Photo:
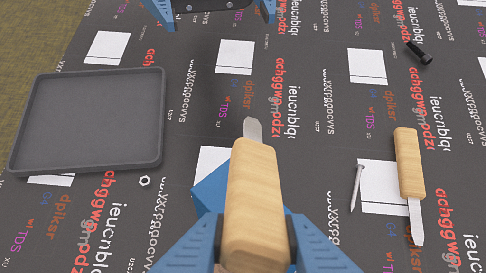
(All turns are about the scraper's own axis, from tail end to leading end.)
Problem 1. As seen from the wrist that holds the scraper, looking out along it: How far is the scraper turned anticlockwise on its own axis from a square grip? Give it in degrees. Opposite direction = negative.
-20
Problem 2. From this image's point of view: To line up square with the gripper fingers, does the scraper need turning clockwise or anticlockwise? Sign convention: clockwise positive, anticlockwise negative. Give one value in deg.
-20
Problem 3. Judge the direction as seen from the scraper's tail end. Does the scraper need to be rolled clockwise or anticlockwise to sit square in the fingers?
Anticlockwise
